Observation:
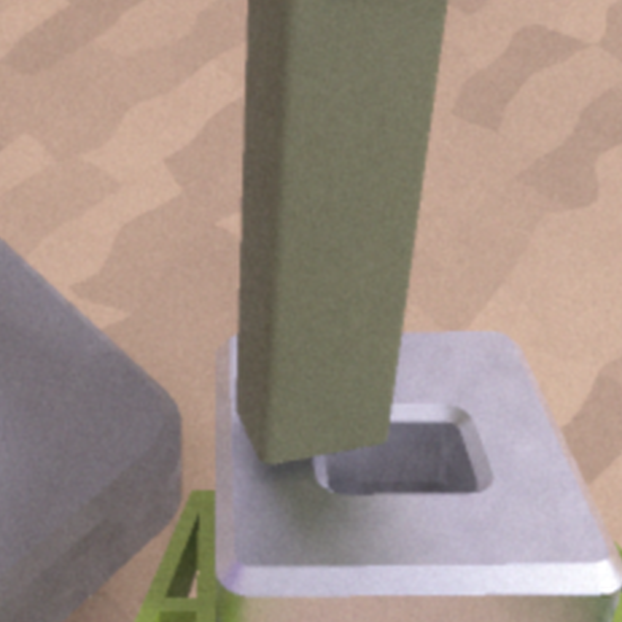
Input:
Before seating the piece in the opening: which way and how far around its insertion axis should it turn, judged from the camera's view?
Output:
clockwise 15.5°

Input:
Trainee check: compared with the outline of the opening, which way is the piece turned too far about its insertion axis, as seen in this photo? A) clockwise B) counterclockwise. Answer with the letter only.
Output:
B

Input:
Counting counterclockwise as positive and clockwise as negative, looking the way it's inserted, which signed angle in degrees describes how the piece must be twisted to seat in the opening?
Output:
-15.5°

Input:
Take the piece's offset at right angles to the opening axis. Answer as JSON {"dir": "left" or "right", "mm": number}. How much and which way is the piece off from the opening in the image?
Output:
{"dir": "left", "mm": 10.3}

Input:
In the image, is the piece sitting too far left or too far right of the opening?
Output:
Left

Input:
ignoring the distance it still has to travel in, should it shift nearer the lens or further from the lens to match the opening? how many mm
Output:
nearer the lens, 1.1 mm
